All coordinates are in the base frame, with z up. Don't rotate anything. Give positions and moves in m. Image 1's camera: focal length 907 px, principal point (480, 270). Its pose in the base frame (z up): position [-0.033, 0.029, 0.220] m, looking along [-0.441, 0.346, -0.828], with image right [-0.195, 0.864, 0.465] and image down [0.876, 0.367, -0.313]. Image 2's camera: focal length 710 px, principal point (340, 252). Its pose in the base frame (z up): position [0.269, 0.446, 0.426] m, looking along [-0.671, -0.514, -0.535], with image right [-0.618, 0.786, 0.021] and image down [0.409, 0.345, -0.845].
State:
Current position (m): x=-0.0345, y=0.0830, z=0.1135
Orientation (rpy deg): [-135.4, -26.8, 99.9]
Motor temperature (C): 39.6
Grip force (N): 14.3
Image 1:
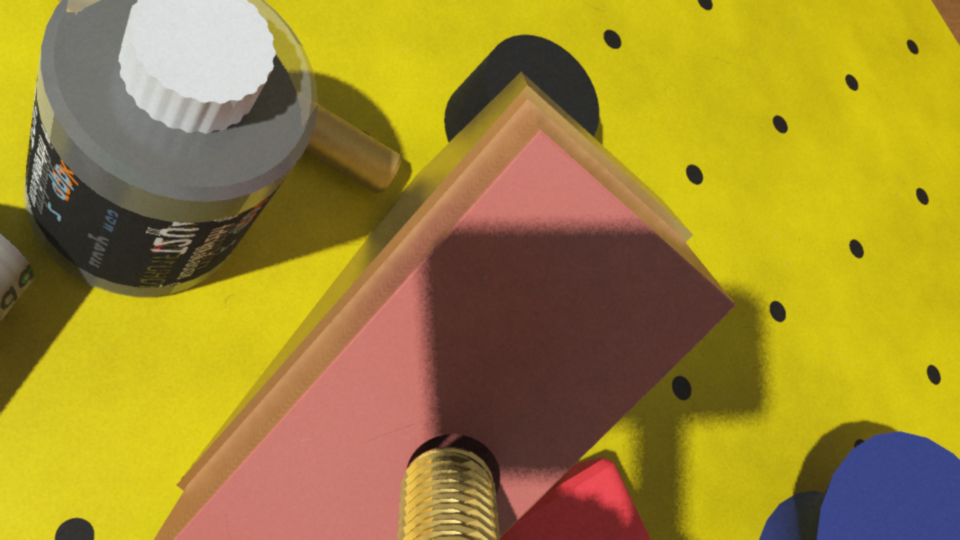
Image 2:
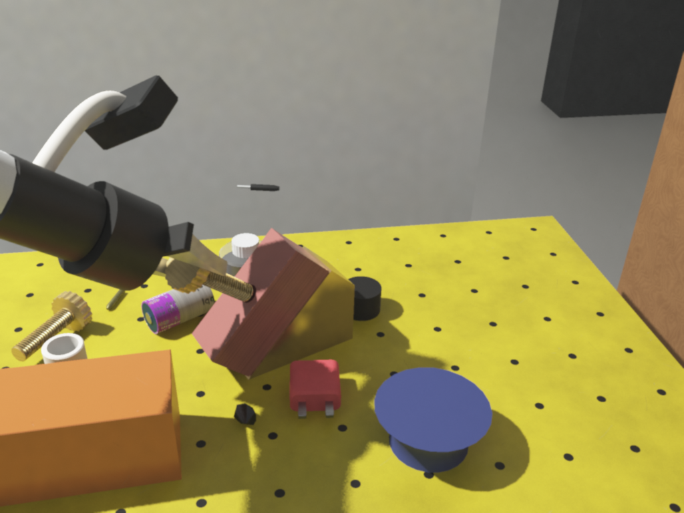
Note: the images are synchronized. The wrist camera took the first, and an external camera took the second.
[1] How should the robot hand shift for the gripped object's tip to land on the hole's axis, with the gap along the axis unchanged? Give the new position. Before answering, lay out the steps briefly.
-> Now at x=-0.0345, y=0.0830, z=0.1135
Move by x=-0.0002, y=0.0006, z=0.0004
x: -0.0345 - 0.0002 = -0.0347
y: 0.0830 + 0.0006 = 0.0836
z: 0.1135 + 0.0004 = 0.1139
Final answer: x=-0.0347, y=0.0836, z=0.1139
